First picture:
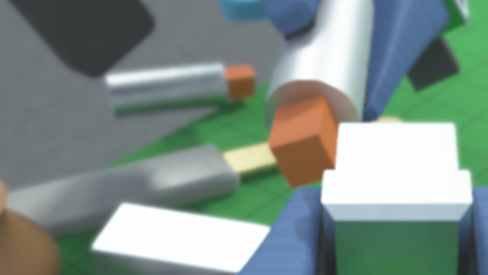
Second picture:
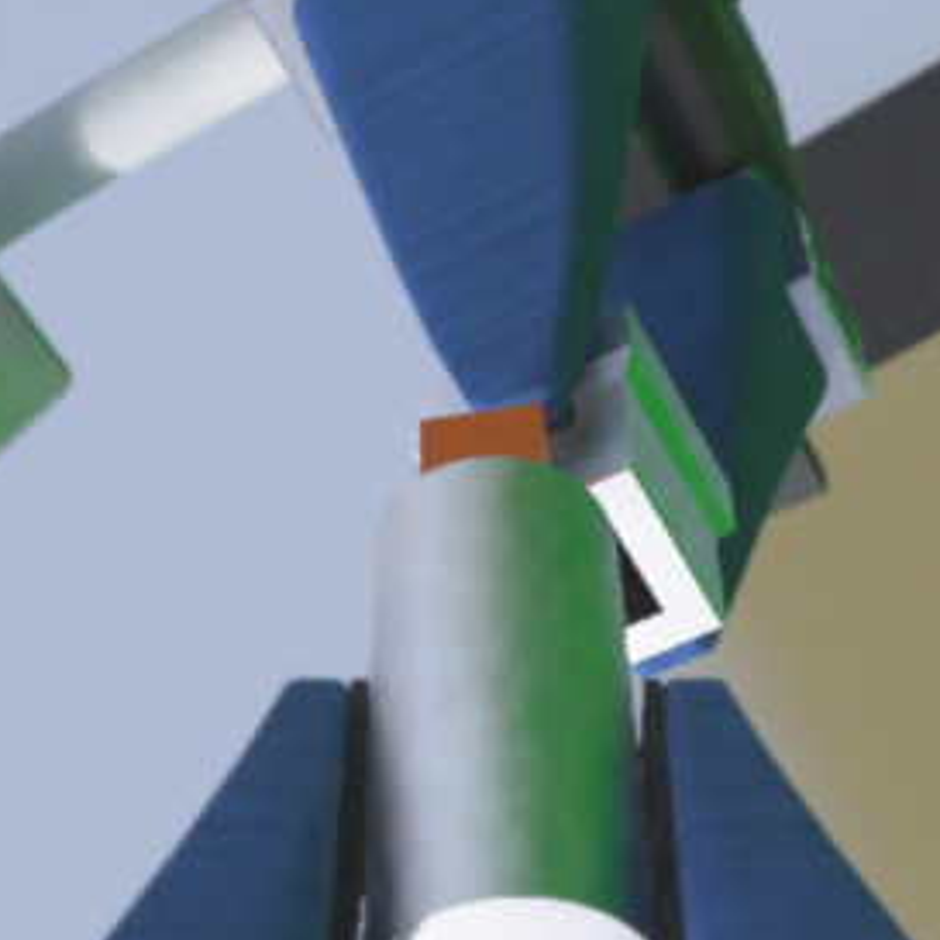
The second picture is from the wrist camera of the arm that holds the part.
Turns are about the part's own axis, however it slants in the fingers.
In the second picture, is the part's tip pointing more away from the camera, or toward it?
away

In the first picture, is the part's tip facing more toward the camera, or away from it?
toward

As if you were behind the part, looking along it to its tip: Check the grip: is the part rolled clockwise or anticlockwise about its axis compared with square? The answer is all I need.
anticlockwise
